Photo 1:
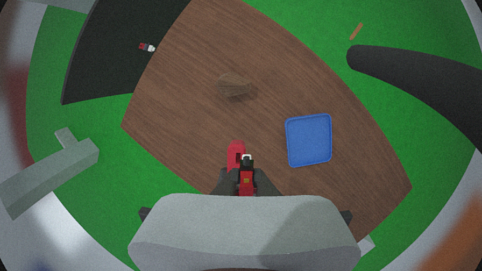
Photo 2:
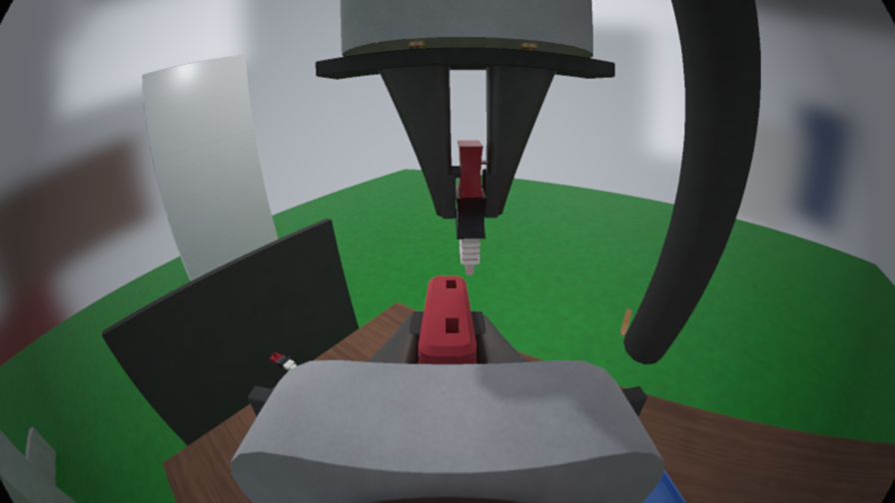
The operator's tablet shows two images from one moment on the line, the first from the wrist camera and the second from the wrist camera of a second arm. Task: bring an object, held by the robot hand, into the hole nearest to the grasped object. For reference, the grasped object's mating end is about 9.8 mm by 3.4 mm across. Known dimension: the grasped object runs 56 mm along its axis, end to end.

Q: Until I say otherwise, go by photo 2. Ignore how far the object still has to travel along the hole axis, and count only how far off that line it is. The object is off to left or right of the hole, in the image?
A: Right
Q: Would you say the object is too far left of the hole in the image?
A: No
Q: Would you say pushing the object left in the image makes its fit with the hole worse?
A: No
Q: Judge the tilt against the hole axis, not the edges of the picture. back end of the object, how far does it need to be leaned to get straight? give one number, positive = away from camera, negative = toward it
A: +13°
